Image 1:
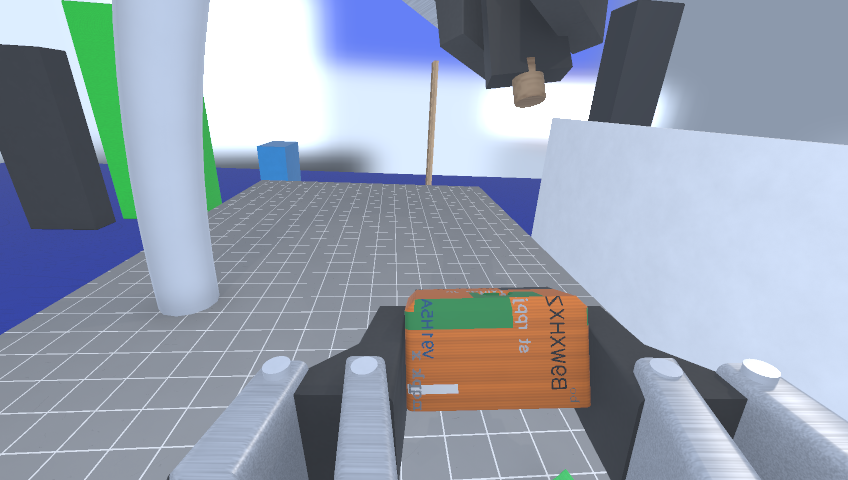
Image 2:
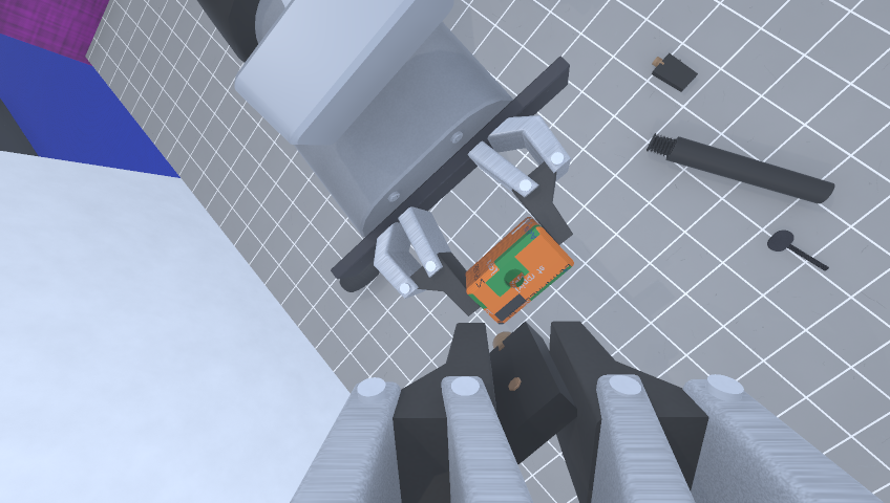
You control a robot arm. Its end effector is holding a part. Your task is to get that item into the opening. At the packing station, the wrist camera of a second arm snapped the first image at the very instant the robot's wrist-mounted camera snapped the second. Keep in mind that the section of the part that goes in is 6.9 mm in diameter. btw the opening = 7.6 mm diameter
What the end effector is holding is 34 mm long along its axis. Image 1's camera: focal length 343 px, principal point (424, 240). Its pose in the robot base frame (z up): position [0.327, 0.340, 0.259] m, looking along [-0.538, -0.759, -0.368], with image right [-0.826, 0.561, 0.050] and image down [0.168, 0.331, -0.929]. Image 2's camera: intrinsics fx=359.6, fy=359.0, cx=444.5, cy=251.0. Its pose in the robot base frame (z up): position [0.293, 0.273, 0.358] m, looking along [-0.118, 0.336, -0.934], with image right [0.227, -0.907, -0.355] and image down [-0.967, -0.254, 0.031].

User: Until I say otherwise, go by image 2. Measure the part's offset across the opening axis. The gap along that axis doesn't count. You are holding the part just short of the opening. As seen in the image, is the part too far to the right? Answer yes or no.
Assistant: No

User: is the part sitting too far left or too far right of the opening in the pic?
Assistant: too far left

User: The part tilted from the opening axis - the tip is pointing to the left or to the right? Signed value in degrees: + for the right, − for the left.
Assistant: -4

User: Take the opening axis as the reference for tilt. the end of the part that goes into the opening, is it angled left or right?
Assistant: left

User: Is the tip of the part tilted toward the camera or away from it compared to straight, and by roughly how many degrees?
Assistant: Away from the camera, 3°
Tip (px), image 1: (530, 102)
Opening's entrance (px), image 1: (494, 293)
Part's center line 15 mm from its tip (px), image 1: (522, 35)
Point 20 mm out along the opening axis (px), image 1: (492, 208)
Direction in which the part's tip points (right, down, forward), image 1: [0.11, 0.99, 0.00]
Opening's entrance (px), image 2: (514, 279)
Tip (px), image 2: (505, 342)
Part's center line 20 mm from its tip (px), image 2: (521, 383)
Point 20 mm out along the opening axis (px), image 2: (523, 300)
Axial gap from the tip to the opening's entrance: 43 mm
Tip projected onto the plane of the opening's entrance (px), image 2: (491, 285)
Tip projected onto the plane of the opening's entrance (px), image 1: (535, 294)

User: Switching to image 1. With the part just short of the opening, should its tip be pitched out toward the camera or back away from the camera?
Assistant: Out toward the camera

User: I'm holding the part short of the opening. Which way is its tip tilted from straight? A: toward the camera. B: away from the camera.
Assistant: B

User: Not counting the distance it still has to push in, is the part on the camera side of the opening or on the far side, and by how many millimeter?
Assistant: On the camera side, 2 mm.

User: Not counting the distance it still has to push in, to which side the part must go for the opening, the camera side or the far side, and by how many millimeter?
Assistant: To the far side, 2 mm.
